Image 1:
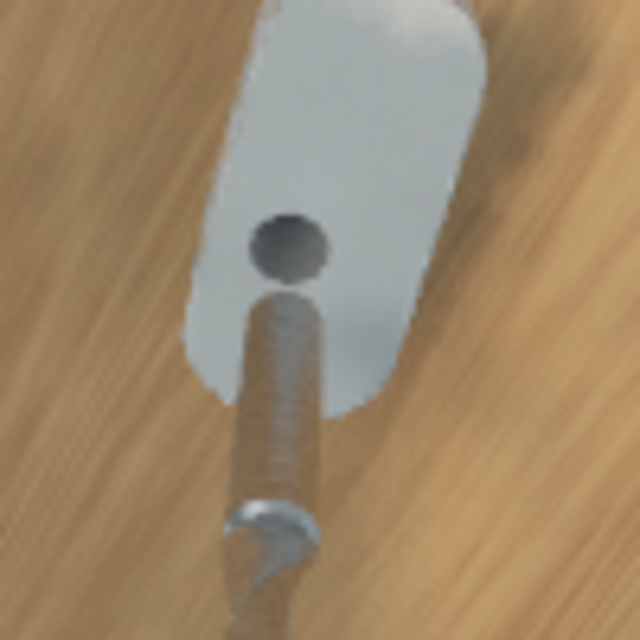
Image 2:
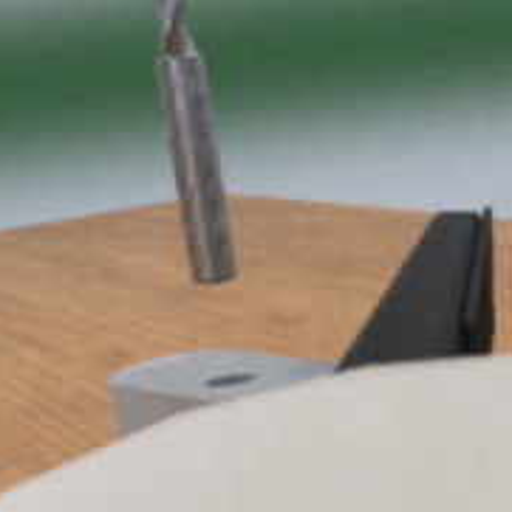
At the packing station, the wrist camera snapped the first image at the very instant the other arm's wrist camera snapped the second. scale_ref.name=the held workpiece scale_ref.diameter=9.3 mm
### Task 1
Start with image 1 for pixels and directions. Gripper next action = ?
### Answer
It's lined up and straight, so push it straight in.

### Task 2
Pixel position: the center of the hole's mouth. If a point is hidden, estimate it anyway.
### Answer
(289, 250)

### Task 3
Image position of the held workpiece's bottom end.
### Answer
(284, 322)

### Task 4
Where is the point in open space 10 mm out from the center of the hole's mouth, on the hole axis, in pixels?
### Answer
(287, 282)

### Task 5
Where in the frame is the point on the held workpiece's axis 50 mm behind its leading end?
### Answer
(270, 560)

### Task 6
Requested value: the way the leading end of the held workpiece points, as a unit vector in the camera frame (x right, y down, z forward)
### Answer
[0.00, -0.35, 0.94]

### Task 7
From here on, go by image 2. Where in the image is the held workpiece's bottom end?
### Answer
(215, 281)

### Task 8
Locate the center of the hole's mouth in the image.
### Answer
(230, 379)

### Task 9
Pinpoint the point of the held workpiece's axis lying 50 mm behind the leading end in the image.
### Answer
(176, 40)

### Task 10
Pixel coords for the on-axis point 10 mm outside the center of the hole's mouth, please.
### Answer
(223, 333)

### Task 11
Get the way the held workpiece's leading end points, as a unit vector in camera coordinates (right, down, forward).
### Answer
[0.12, 0.98, 0.17]

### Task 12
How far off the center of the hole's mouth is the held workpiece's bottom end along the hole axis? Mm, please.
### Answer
21 mm

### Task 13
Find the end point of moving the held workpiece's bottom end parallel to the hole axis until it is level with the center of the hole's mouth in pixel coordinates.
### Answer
(230, 379)

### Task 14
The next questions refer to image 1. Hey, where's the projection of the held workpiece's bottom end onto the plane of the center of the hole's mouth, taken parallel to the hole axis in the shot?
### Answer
(289, 250)

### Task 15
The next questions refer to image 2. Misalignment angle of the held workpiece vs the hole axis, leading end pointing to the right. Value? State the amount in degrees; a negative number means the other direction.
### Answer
0

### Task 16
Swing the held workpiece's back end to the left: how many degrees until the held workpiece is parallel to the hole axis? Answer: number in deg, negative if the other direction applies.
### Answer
0
